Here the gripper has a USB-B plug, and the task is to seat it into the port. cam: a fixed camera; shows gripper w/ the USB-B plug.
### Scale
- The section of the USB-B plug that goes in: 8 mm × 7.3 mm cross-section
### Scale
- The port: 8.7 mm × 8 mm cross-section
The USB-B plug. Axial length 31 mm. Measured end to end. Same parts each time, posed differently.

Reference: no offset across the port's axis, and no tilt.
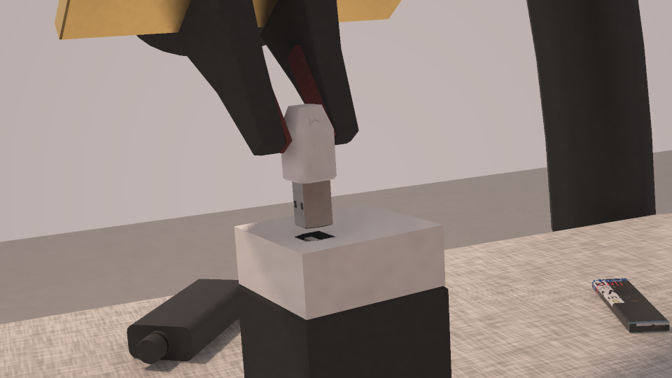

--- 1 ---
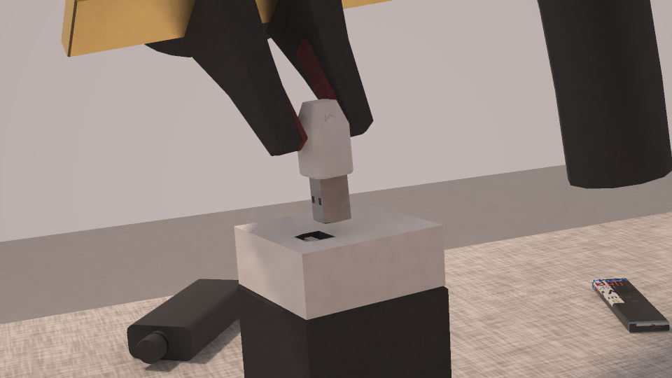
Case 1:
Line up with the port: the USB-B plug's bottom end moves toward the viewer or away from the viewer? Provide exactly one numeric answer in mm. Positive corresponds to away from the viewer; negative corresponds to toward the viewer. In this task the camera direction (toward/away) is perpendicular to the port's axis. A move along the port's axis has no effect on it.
-1.2

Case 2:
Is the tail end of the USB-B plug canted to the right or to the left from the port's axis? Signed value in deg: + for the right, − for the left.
-2

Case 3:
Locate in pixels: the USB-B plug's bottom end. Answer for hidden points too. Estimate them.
[331, 219]
